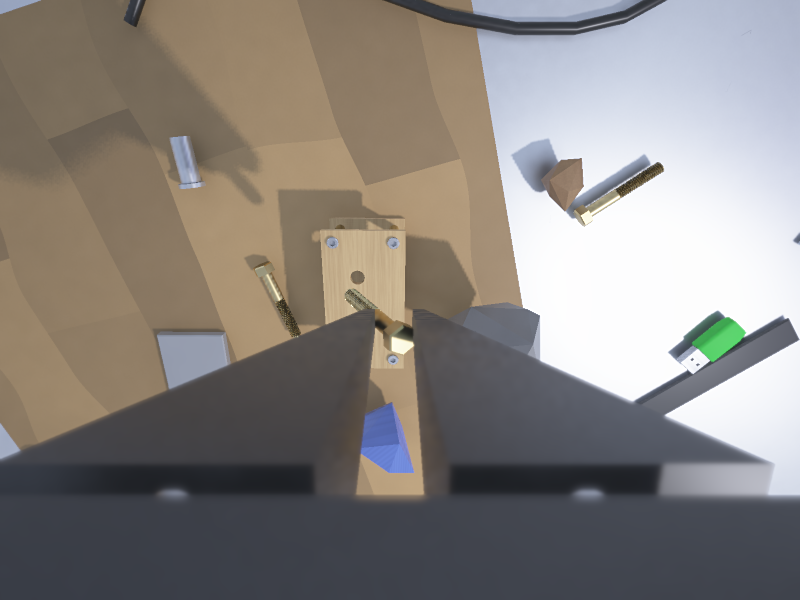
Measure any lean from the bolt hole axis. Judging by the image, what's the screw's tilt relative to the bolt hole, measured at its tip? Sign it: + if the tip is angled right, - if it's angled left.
-27°

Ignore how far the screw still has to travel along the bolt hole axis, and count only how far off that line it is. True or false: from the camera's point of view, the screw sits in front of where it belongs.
True

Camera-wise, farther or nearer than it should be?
Nearer
